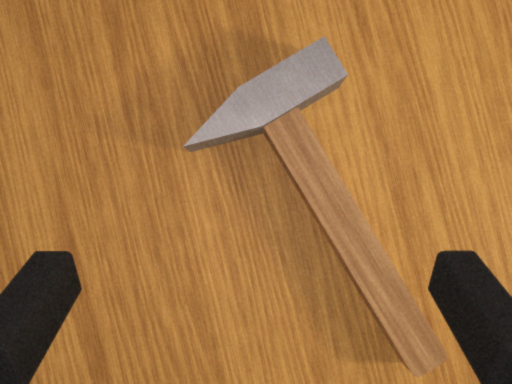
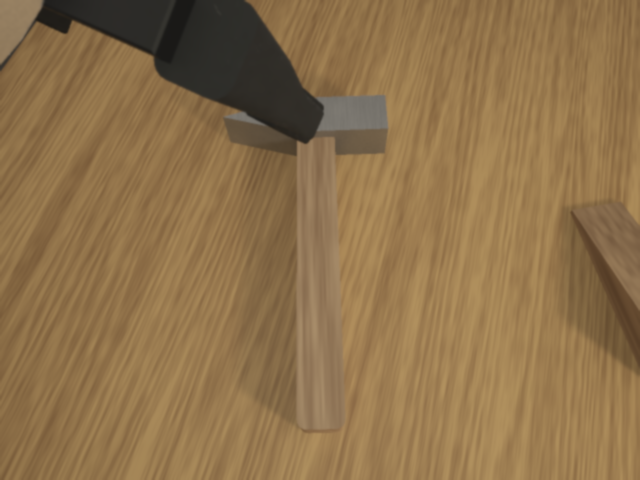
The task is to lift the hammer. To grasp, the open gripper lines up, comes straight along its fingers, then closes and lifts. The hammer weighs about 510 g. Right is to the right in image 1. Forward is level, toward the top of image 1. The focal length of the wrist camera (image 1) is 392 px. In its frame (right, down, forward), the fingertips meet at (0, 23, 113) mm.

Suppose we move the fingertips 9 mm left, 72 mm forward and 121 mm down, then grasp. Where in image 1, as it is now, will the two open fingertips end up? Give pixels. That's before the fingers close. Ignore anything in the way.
(155, 115) and (324, 115)

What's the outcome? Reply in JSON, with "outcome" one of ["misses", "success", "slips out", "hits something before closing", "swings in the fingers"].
{"outcome": "slips out"}

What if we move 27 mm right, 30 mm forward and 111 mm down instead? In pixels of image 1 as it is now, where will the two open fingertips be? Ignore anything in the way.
(212, 184) and (390, 184)

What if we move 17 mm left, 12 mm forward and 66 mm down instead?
(107, 220) and (330, 220)

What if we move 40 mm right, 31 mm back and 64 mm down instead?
(229, 315) and (456, 315)
